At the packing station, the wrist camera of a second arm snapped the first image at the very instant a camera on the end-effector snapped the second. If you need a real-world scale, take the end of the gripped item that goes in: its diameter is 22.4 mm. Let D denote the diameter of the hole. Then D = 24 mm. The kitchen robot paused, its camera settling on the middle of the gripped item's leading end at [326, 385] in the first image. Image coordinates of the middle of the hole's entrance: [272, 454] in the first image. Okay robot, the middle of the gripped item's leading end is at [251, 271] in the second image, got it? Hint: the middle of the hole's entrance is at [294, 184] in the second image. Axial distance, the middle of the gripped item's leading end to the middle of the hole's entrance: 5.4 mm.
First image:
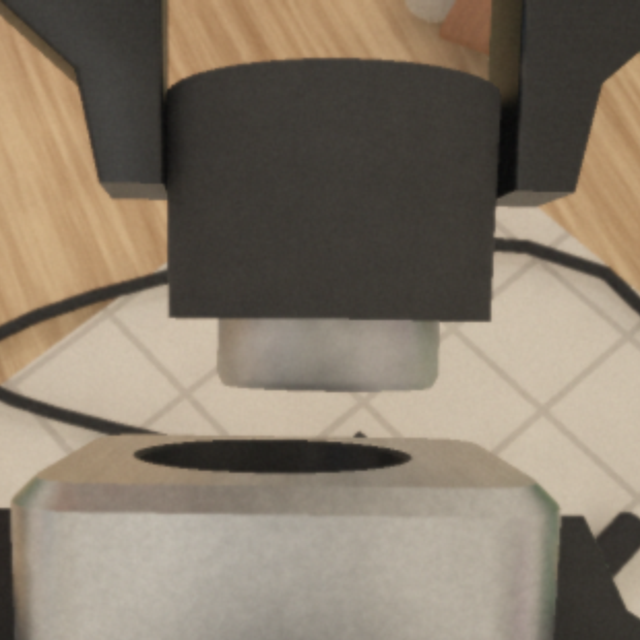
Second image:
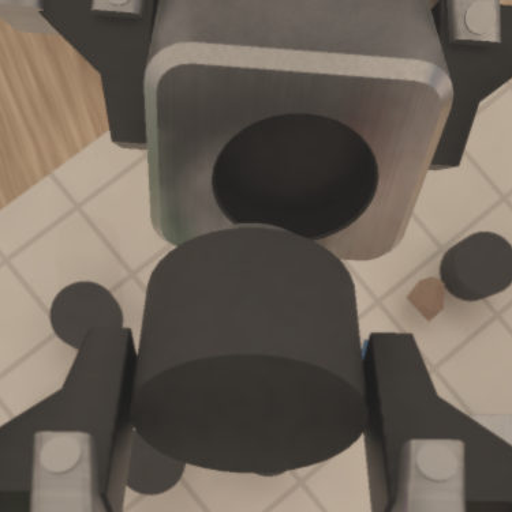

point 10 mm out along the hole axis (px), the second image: [296, 231]
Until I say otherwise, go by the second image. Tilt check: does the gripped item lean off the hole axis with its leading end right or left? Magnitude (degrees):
0.0°
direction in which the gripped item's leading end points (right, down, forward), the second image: [0.02, -0.80, 0.60]
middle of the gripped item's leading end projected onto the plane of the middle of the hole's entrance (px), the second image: [251, 246]
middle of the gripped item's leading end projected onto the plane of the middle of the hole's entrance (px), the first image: [325, 438]
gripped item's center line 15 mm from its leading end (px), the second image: [250, 346]
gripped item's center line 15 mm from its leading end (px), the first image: [329, 233]
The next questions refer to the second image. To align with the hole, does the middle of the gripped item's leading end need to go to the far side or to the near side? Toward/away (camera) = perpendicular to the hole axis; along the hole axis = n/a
near side
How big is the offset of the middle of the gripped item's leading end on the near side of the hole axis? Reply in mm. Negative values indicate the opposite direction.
-13.2
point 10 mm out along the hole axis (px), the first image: [274, 341]
